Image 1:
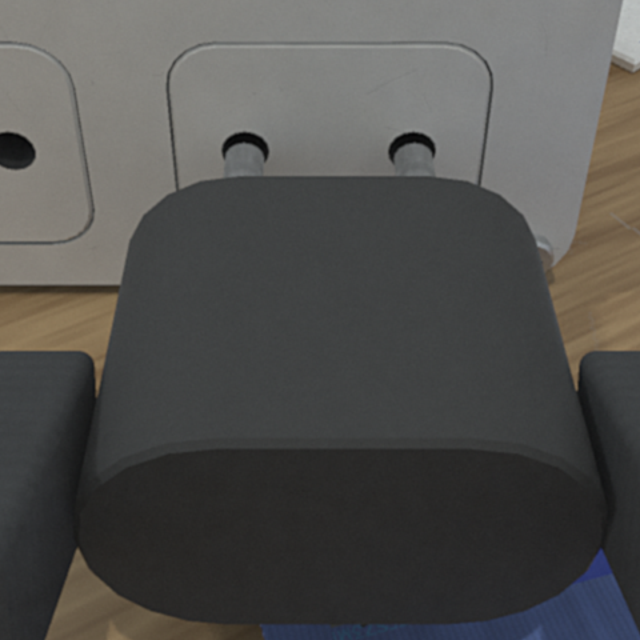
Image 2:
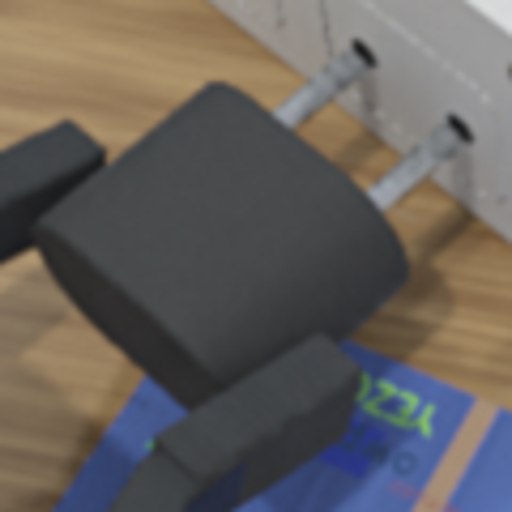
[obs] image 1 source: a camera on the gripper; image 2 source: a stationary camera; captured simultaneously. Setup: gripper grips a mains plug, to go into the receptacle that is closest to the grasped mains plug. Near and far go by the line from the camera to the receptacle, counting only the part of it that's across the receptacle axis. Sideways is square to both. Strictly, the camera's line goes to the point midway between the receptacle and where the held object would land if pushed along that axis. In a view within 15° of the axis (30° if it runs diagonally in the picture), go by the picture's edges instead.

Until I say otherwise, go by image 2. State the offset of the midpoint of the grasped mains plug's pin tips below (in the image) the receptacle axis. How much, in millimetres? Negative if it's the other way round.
-0.1
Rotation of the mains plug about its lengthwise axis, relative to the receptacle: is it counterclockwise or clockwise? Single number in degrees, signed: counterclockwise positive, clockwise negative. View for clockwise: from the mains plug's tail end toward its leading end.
0.0
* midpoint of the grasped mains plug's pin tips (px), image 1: (328, 156)
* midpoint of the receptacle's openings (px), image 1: (328, 151)
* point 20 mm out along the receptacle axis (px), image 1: (331, 271)
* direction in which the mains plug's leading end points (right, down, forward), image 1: [0.00, -0.61, 0.80]
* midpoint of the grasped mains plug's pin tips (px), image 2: (405, 95)
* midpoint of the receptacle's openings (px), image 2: (412, 90)
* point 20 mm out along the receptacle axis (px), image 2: (306, 182)
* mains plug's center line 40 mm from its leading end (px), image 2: (186, 286)
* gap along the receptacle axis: 1.3 mm
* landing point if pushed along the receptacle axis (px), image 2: (412, 90)
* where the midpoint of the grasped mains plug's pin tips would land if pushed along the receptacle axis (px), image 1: (328, 150)
